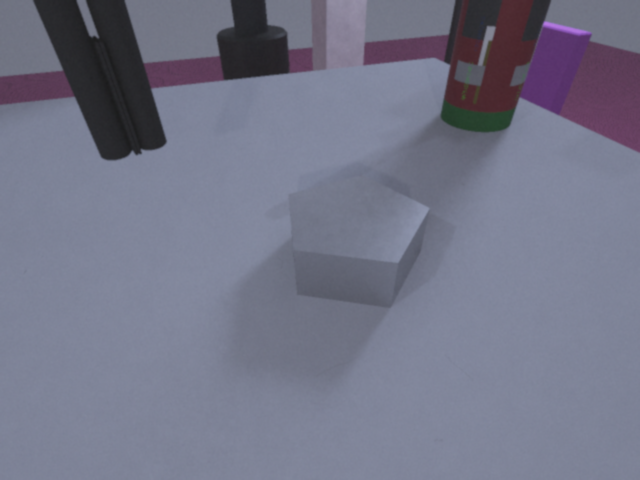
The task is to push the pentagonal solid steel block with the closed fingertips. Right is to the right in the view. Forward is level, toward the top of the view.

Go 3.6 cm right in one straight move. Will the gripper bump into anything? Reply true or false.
false
